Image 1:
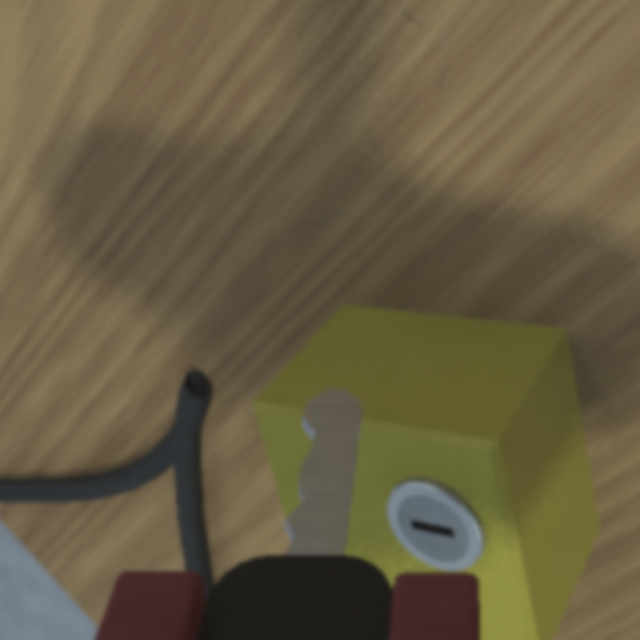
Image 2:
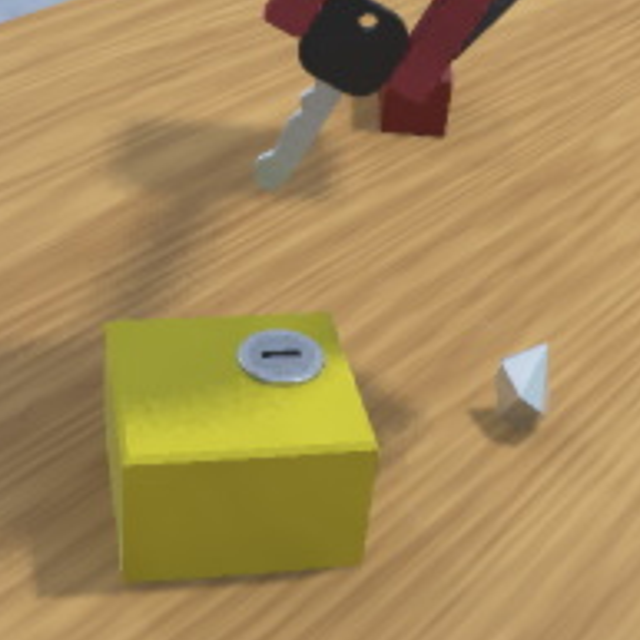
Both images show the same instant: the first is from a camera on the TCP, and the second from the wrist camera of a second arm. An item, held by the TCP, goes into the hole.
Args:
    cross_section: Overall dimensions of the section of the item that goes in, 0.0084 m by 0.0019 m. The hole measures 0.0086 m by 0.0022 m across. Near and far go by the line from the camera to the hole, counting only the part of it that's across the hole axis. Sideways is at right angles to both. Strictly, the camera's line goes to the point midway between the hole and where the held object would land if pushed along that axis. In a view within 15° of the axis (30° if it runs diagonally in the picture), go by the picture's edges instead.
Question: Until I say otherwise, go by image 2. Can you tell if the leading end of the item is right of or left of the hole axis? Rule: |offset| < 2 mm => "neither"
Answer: left

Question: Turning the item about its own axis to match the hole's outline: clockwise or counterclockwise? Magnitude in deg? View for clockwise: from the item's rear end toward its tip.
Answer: counterclockwise, 12°

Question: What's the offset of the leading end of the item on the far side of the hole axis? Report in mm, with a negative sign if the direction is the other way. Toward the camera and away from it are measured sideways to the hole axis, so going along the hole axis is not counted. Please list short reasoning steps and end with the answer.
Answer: Image 2: tip at [261, 185], hole at [281, 353]
Image 1: tip at [335, 394], hole at [432, 528]
Let g be the gap along the axis, d the offset away from image 2's camera, and s the offset to the right in image 2
s ≈ -7.5 mm
In image 2 it looks 39.1 mm out along the axis: 0.81 g + 0.59 d + 0.01 s = 39.1
In image 1 it looks -7.1 mm out along the axis: 0.79 g - 0.56 d - 0.23 s = -7.1
Solving: g = 18.2 mm, d = 41.4 mm
Final answer: 41.4

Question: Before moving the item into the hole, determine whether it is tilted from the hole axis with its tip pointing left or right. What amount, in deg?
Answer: left, 25°
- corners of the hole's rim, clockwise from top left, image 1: [410, 519], [453, 528], [455, 538], [412, 528]
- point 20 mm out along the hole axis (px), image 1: [376, 619]
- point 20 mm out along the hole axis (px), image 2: [288, 276]
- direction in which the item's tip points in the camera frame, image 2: [-0.51, 0.74, 0.43]
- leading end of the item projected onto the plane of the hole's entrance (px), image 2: [256, 250]
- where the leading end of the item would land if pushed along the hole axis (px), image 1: [393, 326]

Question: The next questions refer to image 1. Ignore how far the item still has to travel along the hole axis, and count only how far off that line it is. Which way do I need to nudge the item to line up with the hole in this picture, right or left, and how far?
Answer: Right, 25.2 mm
